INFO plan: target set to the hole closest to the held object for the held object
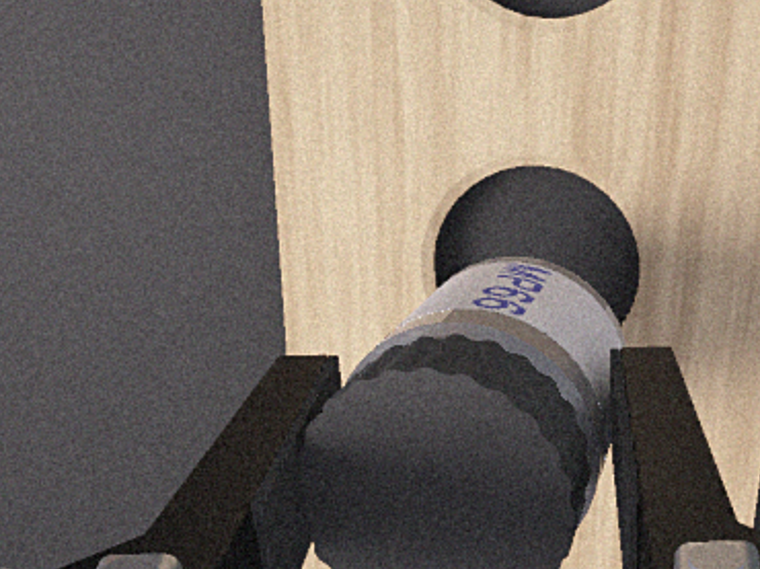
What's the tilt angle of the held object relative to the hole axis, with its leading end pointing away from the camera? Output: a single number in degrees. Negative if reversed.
1
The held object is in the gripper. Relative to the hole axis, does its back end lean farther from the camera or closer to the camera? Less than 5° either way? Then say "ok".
ok
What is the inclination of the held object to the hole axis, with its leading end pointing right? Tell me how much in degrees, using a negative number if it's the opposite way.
6
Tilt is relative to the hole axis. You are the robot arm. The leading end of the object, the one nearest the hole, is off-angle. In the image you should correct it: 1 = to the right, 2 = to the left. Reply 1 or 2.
2
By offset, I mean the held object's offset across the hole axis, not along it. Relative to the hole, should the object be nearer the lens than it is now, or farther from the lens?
Nearer
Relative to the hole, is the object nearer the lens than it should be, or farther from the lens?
Farther
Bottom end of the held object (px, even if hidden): (522, 359)
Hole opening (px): (535, 272)
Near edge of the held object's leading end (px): (549, 272)
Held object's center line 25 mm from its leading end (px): (485, 419)
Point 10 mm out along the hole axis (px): (529, 289)
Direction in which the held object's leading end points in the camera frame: [0.17, -0.37, 0.92]
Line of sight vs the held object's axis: 22°
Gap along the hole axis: 0.024 m
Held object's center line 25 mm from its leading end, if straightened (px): (502, 428)
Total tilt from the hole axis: 6°
